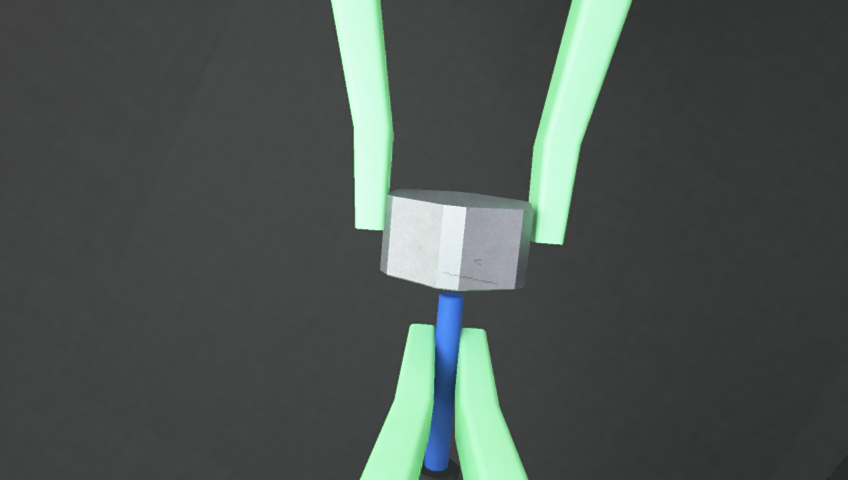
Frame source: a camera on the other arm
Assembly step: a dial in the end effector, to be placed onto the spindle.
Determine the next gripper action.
It's lined up and straight, so slide it straight on.
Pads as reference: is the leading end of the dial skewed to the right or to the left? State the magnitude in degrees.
Left, 1°
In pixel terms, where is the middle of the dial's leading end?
(453, 272)
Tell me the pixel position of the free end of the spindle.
(451, 294)
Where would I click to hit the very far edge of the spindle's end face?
(452, 291)
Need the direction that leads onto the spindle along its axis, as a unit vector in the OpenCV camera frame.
[-0.08, 0.98, 0.17]
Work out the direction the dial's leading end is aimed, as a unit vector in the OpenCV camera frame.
[-0.09, 0.98, 0.17]
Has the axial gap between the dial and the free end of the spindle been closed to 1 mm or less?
No
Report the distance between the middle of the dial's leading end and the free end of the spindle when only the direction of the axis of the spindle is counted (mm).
5 mm
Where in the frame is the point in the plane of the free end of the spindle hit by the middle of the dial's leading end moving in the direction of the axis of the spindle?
(451, 294)
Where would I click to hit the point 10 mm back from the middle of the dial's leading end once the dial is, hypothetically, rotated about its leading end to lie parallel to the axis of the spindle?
(457, 229)
